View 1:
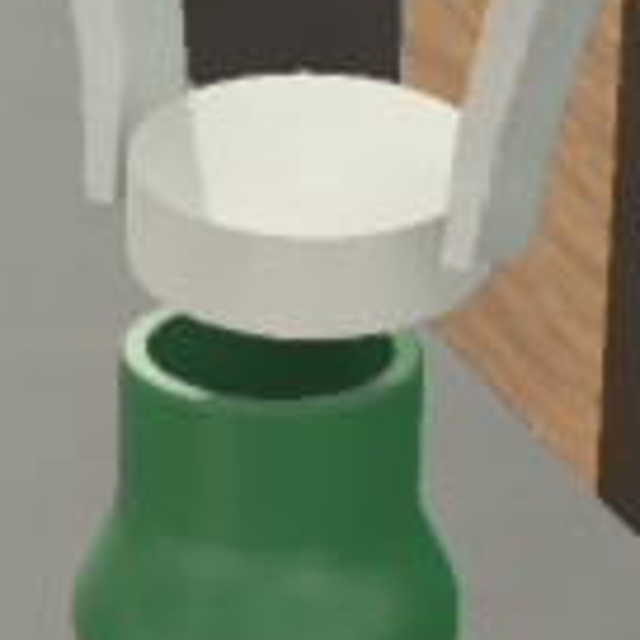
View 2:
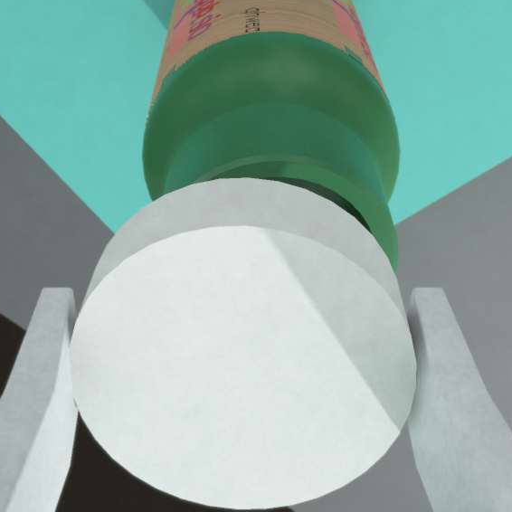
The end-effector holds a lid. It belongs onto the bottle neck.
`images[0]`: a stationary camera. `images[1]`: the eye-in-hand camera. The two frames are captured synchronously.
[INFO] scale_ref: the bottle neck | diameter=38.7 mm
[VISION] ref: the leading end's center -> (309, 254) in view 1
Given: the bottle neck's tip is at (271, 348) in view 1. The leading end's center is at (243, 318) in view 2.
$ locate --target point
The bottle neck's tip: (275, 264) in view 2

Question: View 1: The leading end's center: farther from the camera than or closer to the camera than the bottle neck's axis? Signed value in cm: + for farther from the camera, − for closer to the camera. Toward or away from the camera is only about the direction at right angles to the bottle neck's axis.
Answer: -0.24
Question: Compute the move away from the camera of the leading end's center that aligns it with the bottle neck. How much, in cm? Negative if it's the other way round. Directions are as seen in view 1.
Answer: 0.24
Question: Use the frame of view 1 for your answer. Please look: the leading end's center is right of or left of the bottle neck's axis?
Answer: right
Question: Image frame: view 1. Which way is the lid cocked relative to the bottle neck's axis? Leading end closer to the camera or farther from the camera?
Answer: farther
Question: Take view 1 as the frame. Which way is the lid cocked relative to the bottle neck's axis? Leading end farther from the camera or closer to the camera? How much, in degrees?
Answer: 5° farther
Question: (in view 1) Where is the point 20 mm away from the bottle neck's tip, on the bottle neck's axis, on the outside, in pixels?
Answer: (274, 199)
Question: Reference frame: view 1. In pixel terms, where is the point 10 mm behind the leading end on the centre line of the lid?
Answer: (310, 181)
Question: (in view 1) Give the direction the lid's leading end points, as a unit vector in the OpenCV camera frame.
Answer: [-0.03, 0.82, 0.57]
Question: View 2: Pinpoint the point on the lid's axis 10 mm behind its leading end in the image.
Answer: (241, 360)
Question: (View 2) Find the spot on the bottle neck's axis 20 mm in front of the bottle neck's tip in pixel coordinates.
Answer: (280, 348)
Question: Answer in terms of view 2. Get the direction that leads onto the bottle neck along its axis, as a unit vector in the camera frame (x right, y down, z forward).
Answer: [0.03, -0.48, 0.88]
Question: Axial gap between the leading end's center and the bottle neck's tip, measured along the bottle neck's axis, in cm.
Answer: 1.37 cm
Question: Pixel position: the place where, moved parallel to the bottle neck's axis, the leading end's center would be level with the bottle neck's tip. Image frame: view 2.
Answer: (244, 262)
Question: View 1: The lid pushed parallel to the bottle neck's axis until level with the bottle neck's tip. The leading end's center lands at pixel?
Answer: (306, 356)
